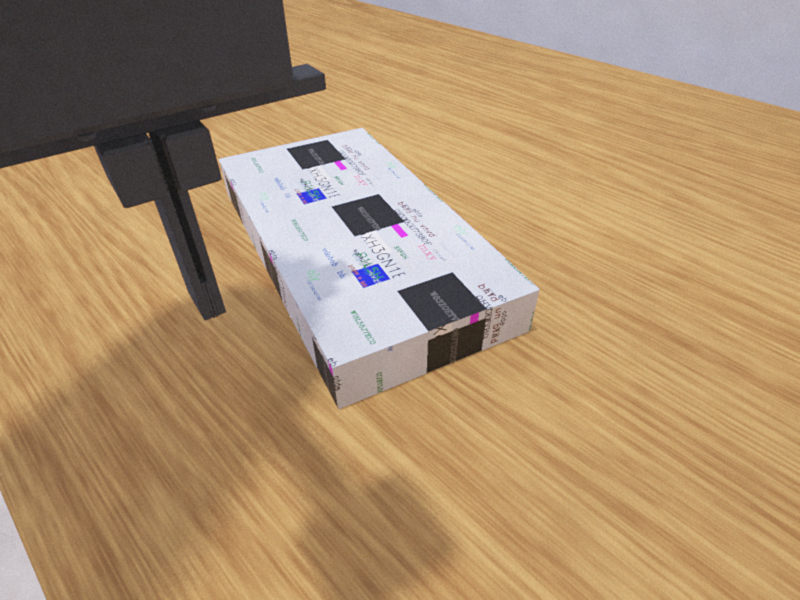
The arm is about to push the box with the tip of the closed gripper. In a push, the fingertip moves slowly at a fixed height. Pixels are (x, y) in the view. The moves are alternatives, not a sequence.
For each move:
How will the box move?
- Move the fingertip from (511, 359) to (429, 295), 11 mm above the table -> It slides along with almost no turn.
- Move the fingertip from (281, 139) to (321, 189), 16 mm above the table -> It slides along with almost no turn.
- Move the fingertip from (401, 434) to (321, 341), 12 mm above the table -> It slides, and turns clockwise by about 10° (seen from above).
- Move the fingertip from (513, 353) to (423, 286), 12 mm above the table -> It slides along with almost no turn.
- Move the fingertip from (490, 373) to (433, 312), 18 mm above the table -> It slides along with almost no turn.
